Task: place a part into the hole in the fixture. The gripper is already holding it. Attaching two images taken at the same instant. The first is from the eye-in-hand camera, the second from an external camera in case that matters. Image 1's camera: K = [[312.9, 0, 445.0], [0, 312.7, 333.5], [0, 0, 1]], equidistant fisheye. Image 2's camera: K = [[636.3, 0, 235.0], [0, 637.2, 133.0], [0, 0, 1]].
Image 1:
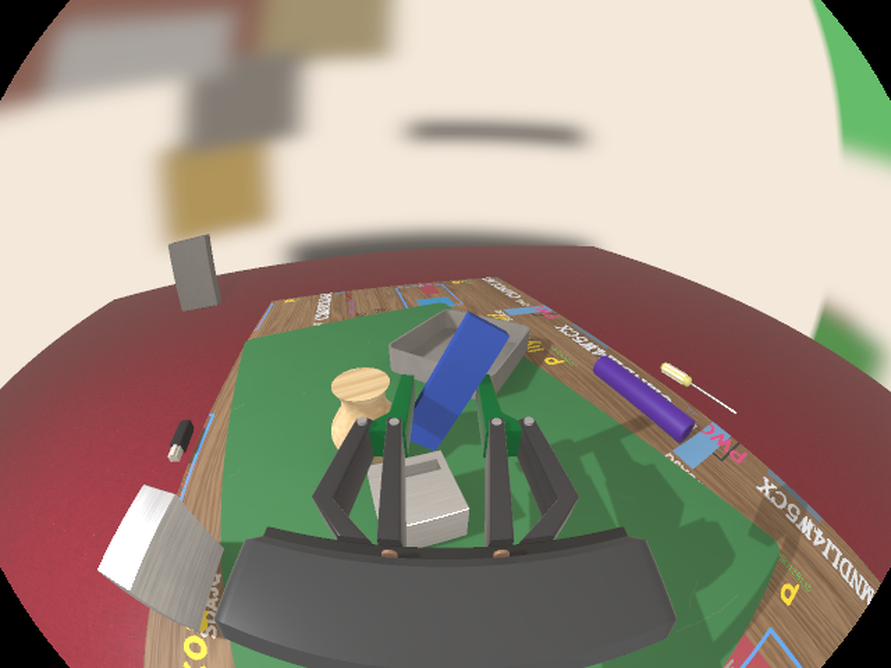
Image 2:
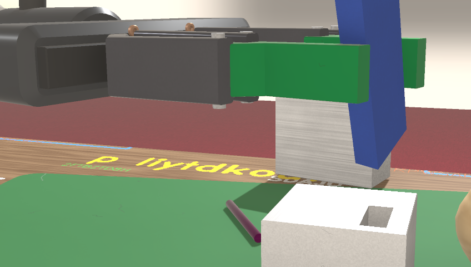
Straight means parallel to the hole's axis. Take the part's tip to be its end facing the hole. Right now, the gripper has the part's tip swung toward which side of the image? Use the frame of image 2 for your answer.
Right
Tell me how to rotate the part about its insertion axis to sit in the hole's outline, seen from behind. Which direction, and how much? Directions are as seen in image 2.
Counterclockwise, 19 degrees
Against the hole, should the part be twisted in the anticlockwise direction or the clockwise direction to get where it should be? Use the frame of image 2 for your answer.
anticlockwise
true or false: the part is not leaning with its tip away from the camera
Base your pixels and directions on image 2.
false
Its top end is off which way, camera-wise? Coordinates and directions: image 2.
Toward the camera.
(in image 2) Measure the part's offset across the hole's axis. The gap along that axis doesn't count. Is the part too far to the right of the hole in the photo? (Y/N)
Y
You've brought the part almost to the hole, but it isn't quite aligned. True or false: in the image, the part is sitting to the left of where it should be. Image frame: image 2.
False
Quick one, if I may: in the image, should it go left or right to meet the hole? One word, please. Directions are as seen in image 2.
left
